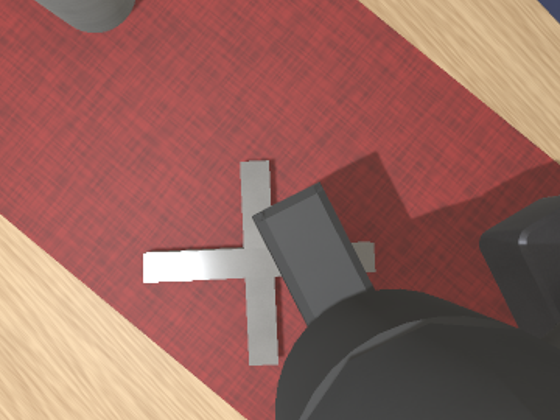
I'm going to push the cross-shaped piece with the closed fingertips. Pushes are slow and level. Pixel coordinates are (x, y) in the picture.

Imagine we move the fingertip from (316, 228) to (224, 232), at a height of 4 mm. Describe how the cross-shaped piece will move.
It slides, and turns counterclockwise by about 25° (seen from above).
